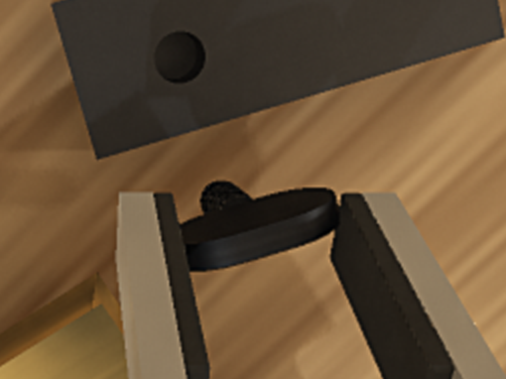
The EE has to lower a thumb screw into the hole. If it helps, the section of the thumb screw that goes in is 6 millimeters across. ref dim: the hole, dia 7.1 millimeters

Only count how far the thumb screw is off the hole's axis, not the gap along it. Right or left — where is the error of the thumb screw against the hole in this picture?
Right

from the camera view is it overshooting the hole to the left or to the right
to the right

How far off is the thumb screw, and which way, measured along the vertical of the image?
19.5 mm toward the bottom

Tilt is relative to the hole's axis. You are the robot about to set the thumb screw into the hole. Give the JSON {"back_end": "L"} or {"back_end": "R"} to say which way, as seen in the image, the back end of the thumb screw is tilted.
{"back_end": "R"}

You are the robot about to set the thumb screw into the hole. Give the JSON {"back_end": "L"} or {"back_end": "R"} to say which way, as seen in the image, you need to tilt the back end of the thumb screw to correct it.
{"back_end": "L"}

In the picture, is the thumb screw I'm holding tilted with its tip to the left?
Yes
